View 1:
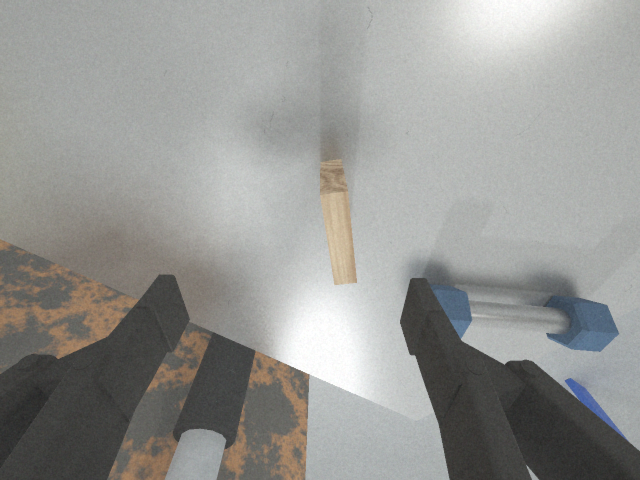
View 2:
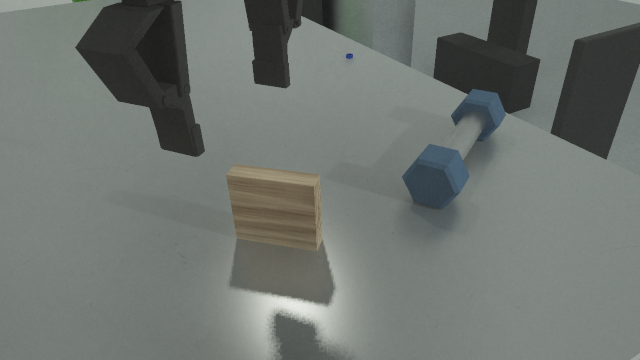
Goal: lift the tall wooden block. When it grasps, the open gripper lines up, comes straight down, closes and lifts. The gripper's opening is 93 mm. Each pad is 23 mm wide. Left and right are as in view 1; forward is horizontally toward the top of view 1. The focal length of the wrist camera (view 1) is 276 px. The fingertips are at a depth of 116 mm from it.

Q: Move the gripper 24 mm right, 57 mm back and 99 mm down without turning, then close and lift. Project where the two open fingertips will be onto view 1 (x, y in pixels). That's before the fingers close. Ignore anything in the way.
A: (280, 262) and (391, 264)

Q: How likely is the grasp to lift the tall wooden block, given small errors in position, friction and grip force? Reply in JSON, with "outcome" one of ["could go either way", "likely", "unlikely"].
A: {"outcome": "unlikely"}

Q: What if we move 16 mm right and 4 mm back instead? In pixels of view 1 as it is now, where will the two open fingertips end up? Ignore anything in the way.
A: (222, 305) and (439, 308)

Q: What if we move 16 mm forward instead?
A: (172, 268) and (411, 272)
